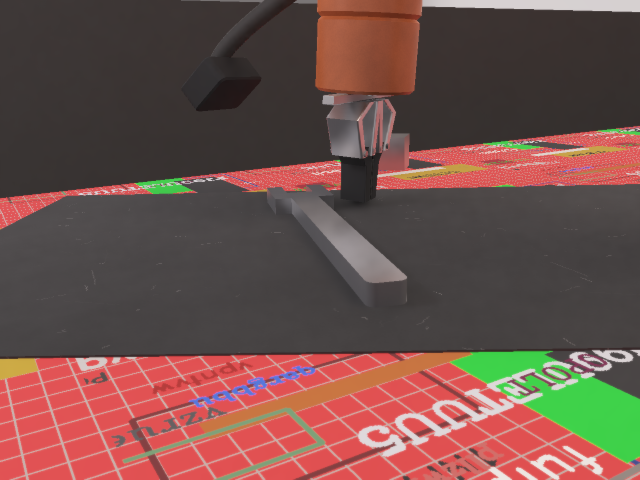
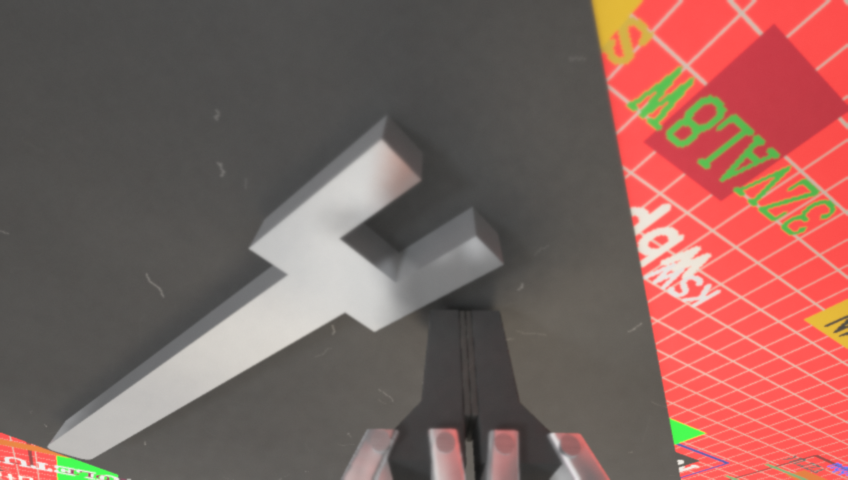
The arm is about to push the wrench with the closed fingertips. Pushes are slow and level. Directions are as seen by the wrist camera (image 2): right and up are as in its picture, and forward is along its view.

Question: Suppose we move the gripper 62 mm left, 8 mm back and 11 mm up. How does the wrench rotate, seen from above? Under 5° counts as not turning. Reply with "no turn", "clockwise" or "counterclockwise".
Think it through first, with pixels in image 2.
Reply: The push goes from (463, 328) to (261, 297).
In image 2, it goes mostly left.
The center of mass is at (209, 353).
The push's line passes above the center of mass.
Pushing left, above the center of mass, turns it counterclockwise.
Answer: counterclockwise
